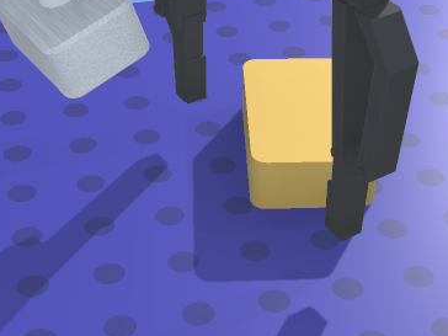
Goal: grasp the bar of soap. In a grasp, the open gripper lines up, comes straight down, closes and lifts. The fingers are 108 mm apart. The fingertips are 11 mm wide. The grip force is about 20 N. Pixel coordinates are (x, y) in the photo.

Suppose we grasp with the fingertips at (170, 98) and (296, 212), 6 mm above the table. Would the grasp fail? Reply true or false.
true
